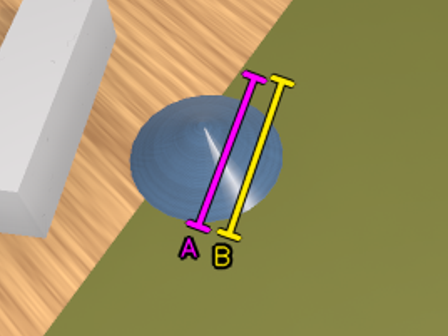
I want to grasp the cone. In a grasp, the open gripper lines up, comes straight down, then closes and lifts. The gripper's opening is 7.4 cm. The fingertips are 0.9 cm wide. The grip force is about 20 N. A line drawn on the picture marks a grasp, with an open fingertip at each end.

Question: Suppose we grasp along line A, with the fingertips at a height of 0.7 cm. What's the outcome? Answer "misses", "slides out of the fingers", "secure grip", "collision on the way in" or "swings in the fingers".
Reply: slides out of the fingers
